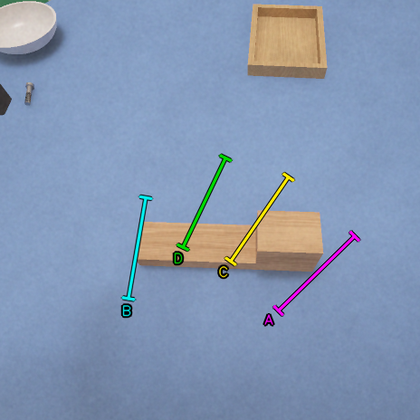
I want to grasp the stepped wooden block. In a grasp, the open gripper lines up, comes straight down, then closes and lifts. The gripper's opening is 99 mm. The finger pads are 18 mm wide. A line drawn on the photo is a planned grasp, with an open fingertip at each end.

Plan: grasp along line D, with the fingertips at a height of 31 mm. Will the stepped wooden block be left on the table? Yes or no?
Yes
